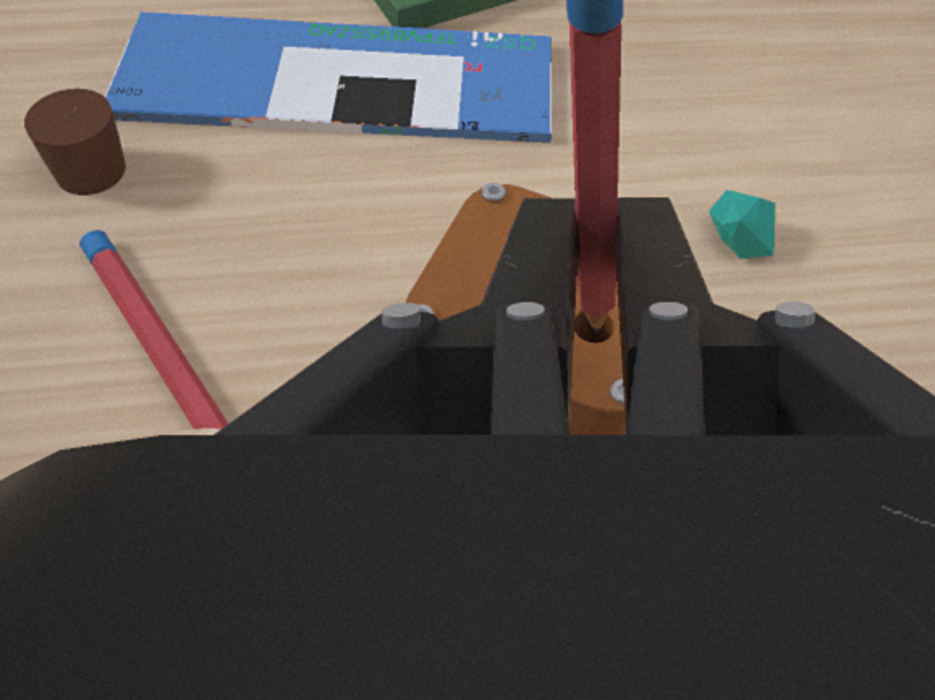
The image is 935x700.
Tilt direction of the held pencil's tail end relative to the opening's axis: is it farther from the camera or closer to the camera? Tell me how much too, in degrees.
Closer, 4 deg
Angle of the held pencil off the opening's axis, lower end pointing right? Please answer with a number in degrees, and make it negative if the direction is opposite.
6
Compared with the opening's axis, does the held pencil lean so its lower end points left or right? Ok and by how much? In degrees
Right, 6 deg
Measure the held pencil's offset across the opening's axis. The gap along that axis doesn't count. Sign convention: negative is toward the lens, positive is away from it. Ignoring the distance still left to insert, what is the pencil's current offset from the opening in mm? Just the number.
-8.2
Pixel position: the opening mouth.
(594, 325)
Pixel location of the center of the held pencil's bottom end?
(596, 331)
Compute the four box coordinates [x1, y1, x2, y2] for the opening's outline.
[573, 308, 614, 342]
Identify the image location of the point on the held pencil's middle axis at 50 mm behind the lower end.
(596, 176)
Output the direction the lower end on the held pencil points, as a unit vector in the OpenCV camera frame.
[0.03, 0.60, 0.80]
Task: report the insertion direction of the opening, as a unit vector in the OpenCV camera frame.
[-0.09, 0.64, 0.77]
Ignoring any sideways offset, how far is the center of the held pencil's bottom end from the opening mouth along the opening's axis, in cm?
1.01 cm
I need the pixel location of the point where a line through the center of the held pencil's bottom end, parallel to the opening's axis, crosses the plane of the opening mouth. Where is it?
(591, 357)
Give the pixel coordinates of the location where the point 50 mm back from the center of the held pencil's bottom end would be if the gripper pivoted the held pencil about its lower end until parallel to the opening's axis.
(630, 165)
